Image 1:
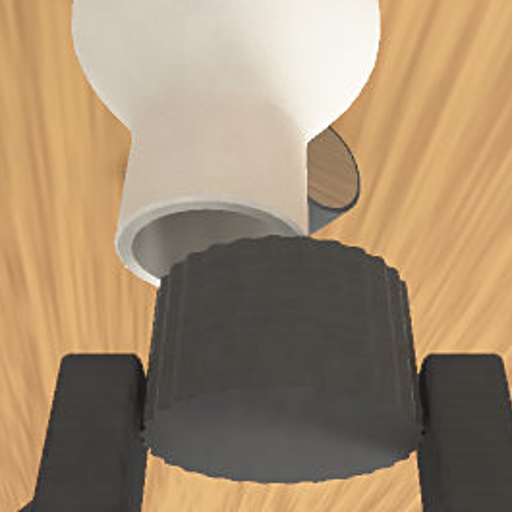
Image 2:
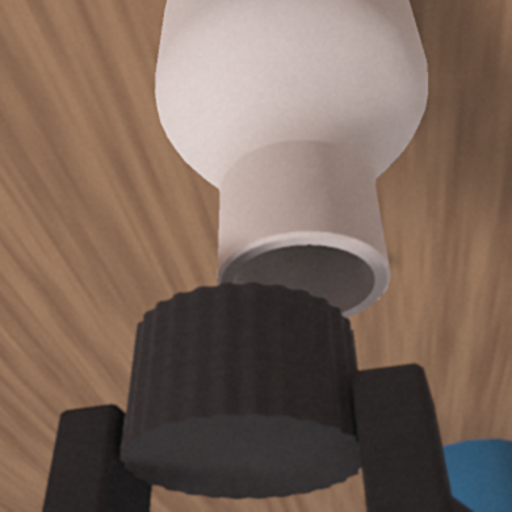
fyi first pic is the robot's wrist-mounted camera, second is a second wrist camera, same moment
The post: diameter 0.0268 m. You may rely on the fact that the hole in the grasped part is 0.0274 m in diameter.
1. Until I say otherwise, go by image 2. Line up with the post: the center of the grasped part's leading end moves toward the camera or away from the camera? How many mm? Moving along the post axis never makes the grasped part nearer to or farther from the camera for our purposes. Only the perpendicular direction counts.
Toward, 3.0 mm
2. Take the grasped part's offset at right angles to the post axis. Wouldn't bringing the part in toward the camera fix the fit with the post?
Yes
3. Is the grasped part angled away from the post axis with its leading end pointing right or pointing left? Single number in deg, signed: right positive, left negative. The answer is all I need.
0.0
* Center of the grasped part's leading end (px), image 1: (282, 300)
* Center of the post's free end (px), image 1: (211, 253)
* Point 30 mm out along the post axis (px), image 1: (194, 494)
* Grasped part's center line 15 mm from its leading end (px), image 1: (282, 420)
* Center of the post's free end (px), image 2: (303, 285)
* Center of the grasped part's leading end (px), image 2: (244, 339)
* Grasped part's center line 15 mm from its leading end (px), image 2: (244, 443)
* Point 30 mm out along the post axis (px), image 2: (318, 498)
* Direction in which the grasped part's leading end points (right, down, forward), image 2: [0.00, -0.71, 0.70]
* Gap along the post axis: 7.3 mm
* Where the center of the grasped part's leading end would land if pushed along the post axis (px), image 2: (244, 296)
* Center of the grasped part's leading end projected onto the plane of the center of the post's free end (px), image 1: (282, 251)
